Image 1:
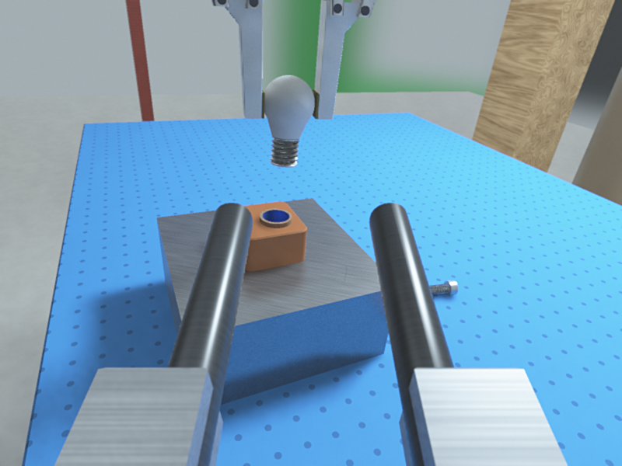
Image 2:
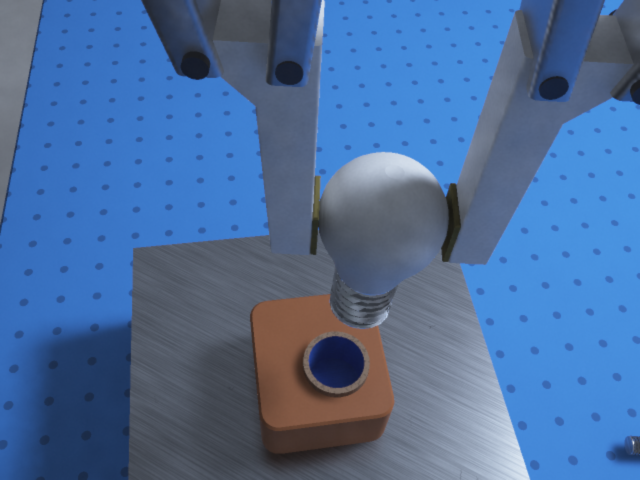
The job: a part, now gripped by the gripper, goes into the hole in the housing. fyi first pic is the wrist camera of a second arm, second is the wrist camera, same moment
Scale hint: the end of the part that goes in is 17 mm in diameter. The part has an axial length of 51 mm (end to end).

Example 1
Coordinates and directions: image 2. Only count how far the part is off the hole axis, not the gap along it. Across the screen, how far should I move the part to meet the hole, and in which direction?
3.6 mm to the left
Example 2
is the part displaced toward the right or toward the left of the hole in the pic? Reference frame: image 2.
toward the right
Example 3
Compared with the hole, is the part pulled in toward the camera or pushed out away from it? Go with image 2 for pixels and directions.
Pushed out
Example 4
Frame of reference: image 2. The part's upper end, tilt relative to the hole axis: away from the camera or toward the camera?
away
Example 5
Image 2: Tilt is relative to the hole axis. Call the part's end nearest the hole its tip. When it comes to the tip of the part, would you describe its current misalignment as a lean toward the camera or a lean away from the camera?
Toward
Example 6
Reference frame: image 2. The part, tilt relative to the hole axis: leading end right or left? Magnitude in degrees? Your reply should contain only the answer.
left, 3 degrees
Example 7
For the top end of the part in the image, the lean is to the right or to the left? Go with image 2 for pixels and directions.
right
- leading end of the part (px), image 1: [283, 163]
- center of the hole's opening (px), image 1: [276, 215]
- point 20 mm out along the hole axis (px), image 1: [276, 187]
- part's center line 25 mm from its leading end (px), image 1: [287, 122]
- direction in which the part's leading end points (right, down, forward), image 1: [-0.11, 0.90, 0.42]
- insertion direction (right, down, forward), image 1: [-0.07, 0.86, 0.50]
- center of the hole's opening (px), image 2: [336, 361]
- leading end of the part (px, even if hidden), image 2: [359, 303]
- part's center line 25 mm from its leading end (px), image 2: [374, 246]
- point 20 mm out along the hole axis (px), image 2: [341, 332]
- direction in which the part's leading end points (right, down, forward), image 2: [-0.10, 0.64, 0.76]
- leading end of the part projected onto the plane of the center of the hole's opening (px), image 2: [348, 358]
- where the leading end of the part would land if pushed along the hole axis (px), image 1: [281, 214]
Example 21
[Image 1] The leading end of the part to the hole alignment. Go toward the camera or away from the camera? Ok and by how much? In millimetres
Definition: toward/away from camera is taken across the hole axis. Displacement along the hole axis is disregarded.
toward, 2.1 mm
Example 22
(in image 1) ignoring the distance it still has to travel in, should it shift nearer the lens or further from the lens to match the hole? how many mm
nearer the lens, 2.1 mm
